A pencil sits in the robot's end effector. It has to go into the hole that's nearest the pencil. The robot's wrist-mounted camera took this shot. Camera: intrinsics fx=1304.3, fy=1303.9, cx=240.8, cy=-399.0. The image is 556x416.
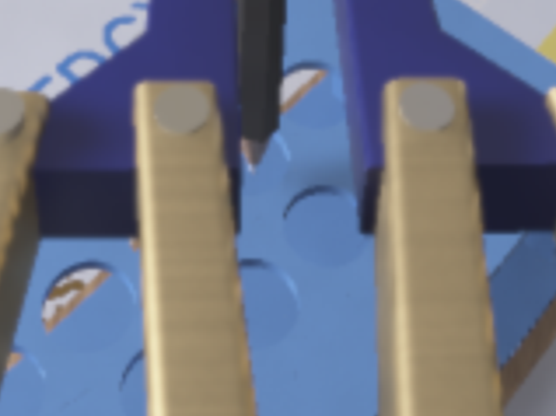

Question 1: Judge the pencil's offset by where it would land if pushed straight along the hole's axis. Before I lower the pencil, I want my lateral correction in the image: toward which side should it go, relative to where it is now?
The left.
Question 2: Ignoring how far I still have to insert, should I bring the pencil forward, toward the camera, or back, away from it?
I should bring it back.
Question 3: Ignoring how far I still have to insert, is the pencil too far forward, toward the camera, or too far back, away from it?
It's too far forward.
